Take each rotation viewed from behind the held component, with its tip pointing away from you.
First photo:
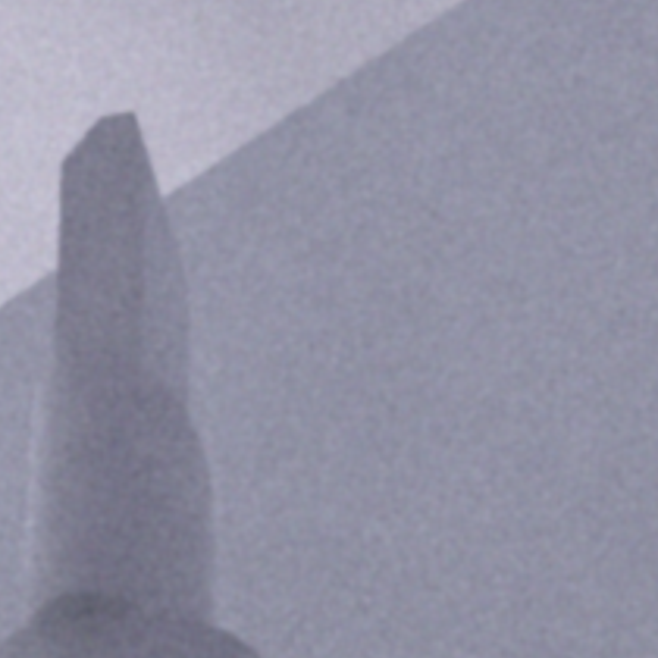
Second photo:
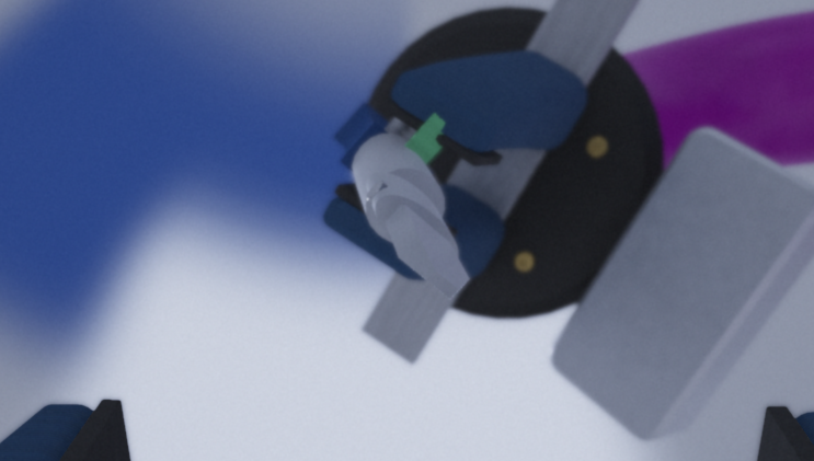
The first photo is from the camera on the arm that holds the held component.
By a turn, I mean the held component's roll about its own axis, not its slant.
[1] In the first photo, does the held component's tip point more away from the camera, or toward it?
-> away
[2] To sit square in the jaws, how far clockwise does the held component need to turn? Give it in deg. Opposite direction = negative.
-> 13
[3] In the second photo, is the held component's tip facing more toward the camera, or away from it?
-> toward
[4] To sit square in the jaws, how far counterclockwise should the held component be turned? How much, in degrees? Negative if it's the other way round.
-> -13
